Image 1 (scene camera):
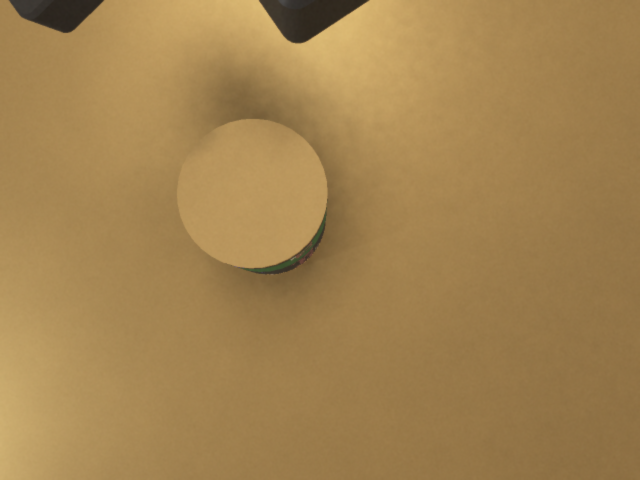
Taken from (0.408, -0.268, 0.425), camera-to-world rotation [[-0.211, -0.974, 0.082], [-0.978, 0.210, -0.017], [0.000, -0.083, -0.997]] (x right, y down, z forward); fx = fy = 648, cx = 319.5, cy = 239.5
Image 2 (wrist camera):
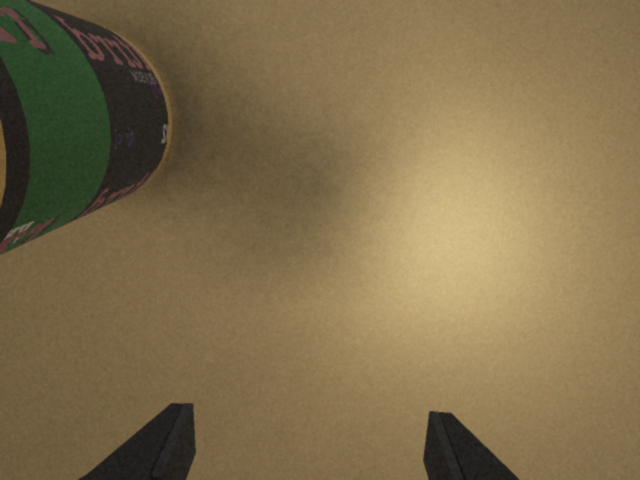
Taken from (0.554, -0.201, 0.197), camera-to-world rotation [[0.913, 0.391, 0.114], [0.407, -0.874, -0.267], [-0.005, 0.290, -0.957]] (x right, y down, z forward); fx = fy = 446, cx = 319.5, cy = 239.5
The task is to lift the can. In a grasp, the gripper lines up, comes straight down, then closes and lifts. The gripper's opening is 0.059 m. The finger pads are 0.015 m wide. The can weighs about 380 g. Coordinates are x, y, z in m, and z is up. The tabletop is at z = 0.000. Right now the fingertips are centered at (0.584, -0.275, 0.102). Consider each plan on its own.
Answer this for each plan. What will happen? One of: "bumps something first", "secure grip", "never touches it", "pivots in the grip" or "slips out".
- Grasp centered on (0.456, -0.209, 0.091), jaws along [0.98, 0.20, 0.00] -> slips out
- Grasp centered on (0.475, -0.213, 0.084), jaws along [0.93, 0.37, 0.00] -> bumps something first
